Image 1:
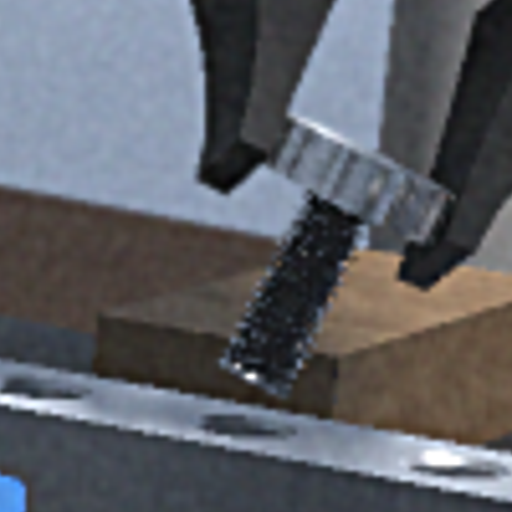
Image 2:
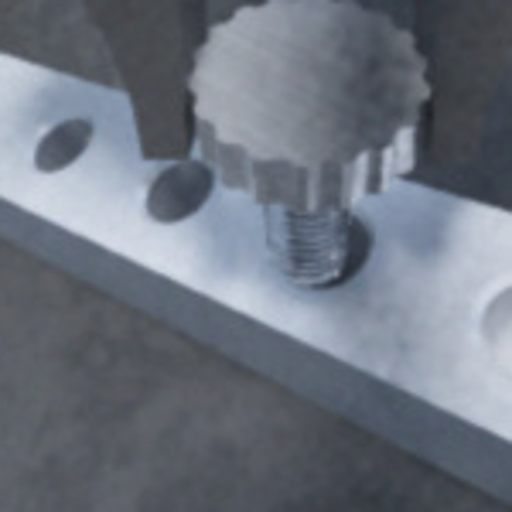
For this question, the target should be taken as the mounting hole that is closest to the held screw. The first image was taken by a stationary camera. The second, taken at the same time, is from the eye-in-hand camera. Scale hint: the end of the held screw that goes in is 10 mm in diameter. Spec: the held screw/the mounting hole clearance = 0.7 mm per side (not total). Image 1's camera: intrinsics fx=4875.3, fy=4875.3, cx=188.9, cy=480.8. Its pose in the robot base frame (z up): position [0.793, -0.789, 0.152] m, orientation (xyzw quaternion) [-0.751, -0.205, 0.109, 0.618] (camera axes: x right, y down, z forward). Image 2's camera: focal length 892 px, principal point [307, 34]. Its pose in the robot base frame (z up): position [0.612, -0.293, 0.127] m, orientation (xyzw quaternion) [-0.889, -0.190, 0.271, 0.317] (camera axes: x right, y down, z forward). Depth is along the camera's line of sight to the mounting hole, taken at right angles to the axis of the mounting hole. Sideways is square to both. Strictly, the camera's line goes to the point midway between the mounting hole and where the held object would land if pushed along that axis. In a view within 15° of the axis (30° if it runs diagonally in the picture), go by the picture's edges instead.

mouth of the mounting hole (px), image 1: [242, 426]
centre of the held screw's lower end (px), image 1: [252, 380]
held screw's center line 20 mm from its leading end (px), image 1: [326, 232]
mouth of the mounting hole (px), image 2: [326, 244]
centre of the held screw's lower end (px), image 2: [306, 252]
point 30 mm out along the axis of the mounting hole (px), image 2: [230, 103]
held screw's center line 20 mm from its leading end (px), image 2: [308, 144]
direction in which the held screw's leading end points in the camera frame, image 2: [-0.01, 0.74, 0.67]
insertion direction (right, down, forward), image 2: [0.36, 0.67, 0.65]
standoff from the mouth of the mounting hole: 6.9 mm
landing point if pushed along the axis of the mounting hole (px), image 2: [326, 279]
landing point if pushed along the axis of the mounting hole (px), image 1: [247, 435]

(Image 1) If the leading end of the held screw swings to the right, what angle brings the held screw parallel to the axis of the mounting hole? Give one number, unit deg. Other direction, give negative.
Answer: 21

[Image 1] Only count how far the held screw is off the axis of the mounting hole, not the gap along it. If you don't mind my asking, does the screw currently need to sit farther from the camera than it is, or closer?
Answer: farther

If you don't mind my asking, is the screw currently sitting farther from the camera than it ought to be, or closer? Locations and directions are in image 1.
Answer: closer

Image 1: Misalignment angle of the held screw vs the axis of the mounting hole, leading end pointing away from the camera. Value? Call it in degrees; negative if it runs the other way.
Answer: -5

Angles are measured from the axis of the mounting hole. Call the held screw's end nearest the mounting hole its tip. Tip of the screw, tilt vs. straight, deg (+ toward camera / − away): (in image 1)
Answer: 5°

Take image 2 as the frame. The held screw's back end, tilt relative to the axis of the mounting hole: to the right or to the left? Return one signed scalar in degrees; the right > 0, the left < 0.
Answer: 20

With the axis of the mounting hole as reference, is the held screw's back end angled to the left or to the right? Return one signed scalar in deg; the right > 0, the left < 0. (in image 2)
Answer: 20
